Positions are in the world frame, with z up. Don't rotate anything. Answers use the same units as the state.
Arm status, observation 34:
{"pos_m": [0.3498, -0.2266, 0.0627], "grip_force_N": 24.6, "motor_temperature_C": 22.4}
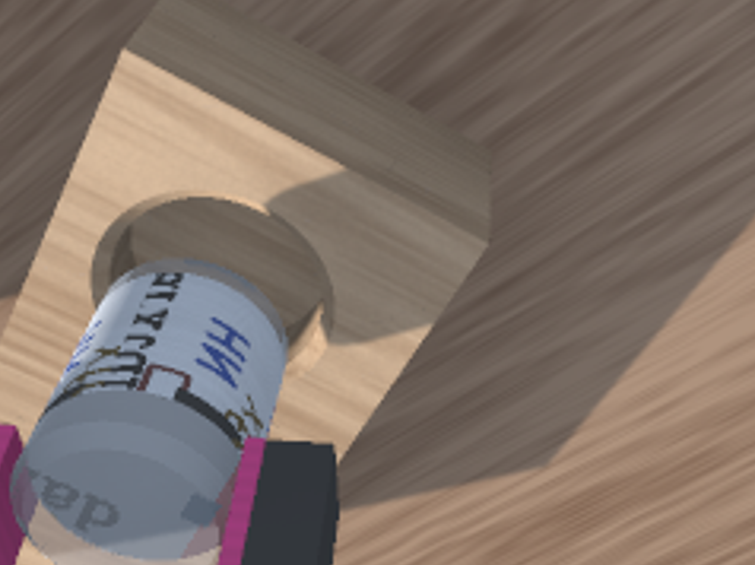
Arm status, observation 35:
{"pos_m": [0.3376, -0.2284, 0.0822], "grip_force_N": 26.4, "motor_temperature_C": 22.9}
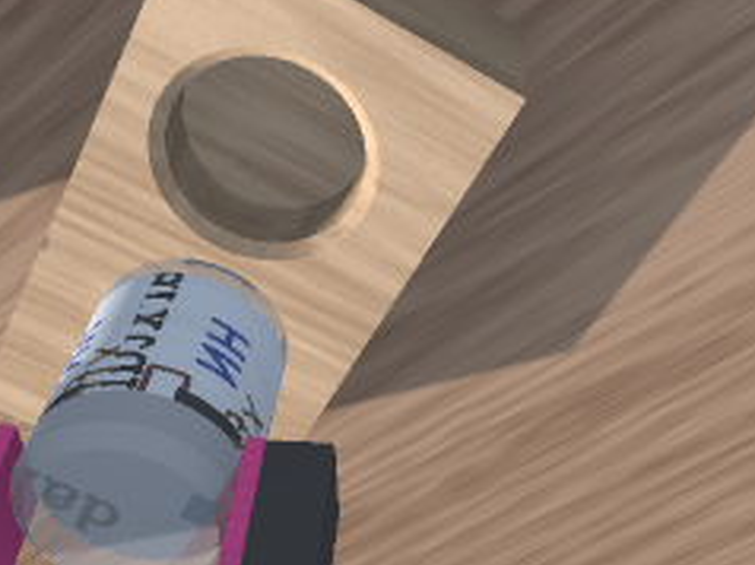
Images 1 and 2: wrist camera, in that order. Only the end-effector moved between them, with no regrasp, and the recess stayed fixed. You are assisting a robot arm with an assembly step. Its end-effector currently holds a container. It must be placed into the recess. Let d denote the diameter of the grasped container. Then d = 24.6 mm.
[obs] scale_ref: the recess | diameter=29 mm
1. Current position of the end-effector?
[0.3376, -0.2284, 0.0822]
